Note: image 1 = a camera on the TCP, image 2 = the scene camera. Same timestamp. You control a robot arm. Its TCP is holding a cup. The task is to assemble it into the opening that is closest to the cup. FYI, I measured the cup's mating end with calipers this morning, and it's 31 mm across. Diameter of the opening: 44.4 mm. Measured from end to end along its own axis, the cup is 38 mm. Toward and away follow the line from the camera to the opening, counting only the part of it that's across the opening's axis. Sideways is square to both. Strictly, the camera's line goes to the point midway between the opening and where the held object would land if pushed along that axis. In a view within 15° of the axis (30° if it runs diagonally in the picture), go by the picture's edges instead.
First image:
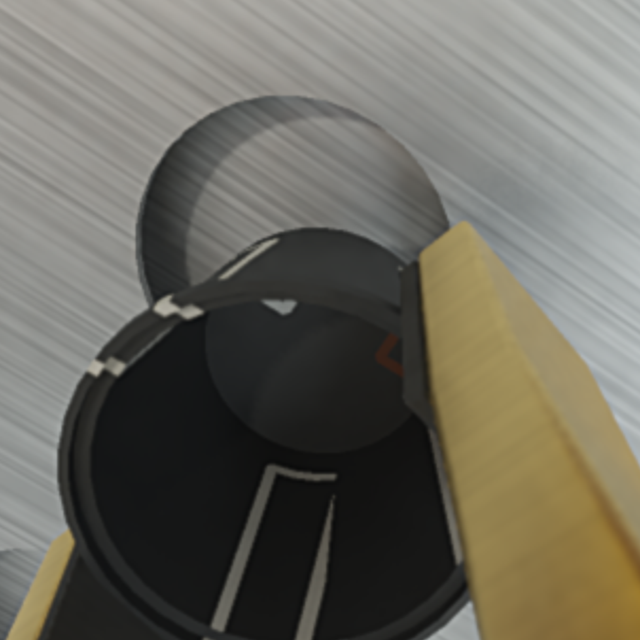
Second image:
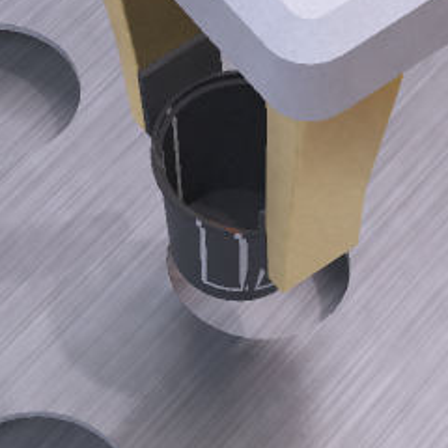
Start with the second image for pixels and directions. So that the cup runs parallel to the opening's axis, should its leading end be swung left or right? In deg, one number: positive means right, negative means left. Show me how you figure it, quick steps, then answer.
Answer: Leading end at [236, 243]
30 mm back along its center line: [247, 171]
If it were straight, that would be at [250, 163]
The difference has a component of 2.0 px left
At about 4.59 px/mm, that's 2.0 / 4.59 = 0.4 mm
Its rear end leans asin(0.4 / 30) = 1° that way, so its leading end points right
Answer: -1

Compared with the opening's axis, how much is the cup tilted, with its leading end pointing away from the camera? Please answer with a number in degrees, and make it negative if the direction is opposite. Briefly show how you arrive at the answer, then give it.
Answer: Leading end at [236, 243]
30 mm back along its center line: [247, 171]
If it were straight, that would be at [250, 163]
The difference has a component of 7.9 px closer to the camera
At about 3.62 px/mm, that's 7.9 / 3.62 = 2.2 mm
Its rear end leans asin(2.2 / 30) = 4° that way, so its leading end points farther from the camera
Answer: 4

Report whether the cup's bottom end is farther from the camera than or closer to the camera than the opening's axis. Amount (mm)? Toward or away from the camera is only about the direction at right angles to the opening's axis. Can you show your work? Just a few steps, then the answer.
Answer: The second image: leading end at [236, 243], opening at [258, 261]
The first image: leading end at [320, 348], opening at [293, 265]
Let g be the gap along the axis, d the offset away from the second image's camera, and s the offset to the right in the second image
s ≈ -5.8 mm
In the second image it looks 3.2 mm out along the axis: 0.58 g + 0.81 d + 0.01 s = 3.2
In the first image it looks 8.5 mm across the axis (right is positive): -0.87 d - 0.49 s = 8.5
Solving: g = 14.7 mm, d = -6.5 mm
Answer: closer, 6.5 mm

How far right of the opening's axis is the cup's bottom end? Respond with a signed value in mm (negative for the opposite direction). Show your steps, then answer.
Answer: Leading end at [236, 243], opening at [258, 261]
Gap along the axis ≈ 14.7 mm
Pushed straight in, it lands at [230, 279]
Its miss has a component of 24.4 px left
Scale that way ≈ 4.18 px/mm
Offset = 24.4 / 4.18 = 5.8 mm
Answer: -5.8
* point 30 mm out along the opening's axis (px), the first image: [244, 340]
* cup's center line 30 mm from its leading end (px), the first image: [294, 457]
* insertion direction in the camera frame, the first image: [0.08, -0.44, 0.89]
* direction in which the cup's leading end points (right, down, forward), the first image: [0.01, -0.46, 0.89]
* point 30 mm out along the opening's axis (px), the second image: [273, 185]
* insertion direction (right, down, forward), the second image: [-0.01, 0.51, 0.86]
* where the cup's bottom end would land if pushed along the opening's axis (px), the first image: [337, 311]
